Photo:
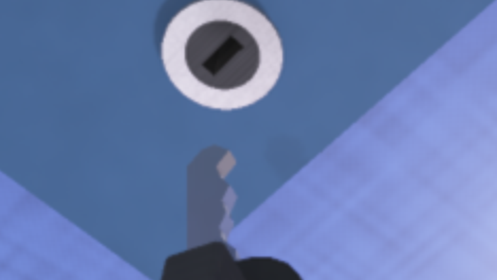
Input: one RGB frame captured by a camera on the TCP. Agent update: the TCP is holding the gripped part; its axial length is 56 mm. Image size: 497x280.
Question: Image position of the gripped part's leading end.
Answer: (211, 153)
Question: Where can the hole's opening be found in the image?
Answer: (222, 55)
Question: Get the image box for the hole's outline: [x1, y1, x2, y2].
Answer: [200, 34, 244, 75]
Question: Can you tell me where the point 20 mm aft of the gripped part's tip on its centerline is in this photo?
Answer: (214, 234)
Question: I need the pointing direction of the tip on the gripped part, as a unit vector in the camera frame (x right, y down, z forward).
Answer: [-0.12, -0.66, 0.74]
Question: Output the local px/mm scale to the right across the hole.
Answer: 5.6
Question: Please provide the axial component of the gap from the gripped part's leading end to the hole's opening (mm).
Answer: 27 mm
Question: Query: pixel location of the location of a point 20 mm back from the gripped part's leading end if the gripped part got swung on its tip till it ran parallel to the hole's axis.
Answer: (200, 220)
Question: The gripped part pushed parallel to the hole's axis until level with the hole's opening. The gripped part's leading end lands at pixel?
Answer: (224, 81)
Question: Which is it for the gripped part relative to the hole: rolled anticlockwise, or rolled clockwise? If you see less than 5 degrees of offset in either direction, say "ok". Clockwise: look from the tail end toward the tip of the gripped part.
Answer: Clockwise
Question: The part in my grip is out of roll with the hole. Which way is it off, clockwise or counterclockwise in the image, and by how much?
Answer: Clockwise, by 23°.
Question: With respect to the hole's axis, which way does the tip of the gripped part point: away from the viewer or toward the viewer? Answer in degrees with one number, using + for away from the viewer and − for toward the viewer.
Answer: -6
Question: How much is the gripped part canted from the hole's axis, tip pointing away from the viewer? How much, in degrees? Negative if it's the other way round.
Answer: -6
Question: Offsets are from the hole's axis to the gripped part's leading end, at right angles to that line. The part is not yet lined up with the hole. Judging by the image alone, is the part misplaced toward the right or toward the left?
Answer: Toward the right
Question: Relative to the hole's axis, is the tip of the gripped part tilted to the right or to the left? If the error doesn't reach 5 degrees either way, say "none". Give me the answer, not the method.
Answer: Left
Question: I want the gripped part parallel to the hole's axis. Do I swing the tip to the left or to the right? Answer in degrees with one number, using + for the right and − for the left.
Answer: 7
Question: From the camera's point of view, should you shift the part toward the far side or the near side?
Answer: The near side
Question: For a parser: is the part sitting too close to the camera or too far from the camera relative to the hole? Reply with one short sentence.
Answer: It is too far from the camera.
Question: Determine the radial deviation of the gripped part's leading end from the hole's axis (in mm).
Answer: 5 mm
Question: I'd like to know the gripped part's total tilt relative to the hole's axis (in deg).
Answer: 9 degrees
